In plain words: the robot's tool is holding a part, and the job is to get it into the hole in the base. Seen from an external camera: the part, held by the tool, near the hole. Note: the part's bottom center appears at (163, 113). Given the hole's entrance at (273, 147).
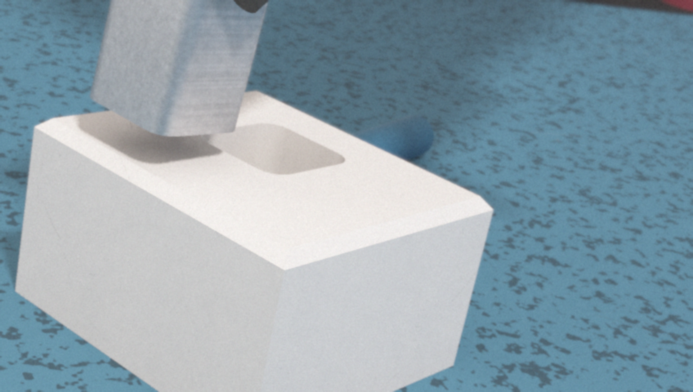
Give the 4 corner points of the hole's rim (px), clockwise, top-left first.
(191, 134), (272, 121), (354, 161), (274, 177)

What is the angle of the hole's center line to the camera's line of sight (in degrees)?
71

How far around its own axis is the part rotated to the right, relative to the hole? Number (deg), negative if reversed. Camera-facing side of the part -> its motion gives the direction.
1

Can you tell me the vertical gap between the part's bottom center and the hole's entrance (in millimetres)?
5.6

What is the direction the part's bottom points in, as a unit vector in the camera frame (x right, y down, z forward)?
[-0.27, 0.91, 0.31]

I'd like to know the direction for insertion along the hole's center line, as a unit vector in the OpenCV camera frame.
[-0.19, 0.91, 0.36]

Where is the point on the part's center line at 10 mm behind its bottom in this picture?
(178, 47)

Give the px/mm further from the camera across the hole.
2.2

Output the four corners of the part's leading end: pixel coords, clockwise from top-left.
(81, 93), (166, 91), (242, 131), (159, 137)

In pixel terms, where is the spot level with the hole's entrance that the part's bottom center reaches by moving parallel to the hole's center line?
(157, 149)

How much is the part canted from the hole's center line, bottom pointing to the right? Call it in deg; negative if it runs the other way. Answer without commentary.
-4

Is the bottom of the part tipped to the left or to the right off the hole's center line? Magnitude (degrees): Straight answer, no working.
4° left

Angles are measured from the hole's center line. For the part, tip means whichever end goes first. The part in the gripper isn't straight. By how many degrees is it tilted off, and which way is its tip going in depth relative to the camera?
3°, tip toward the camera

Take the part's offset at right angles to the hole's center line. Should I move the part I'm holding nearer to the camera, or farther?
I should move it farther.

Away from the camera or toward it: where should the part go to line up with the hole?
Away from it

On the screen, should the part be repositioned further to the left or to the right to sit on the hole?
It should be repositioned further to the right.

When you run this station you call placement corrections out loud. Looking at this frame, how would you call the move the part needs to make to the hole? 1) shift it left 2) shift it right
2
